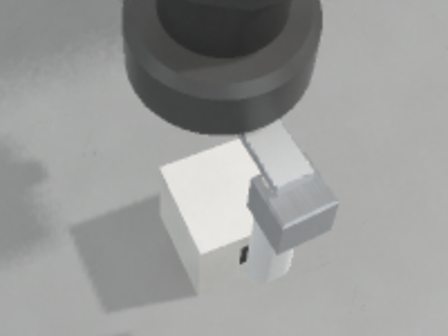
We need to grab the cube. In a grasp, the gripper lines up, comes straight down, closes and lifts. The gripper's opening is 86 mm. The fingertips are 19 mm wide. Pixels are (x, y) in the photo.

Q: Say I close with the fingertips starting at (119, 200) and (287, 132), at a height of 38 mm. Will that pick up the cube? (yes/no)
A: yes
